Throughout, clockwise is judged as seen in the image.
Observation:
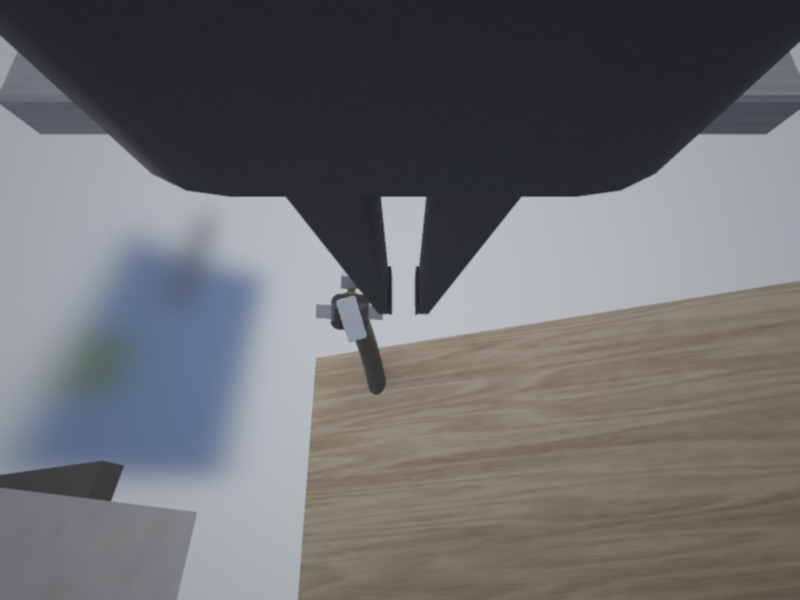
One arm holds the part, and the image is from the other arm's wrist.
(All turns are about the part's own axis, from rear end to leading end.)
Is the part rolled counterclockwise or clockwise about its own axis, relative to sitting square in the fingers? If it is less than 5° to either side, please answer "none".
counterclockwise
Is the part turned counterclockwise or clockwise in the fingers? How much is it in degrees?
counterclockwise, 18°
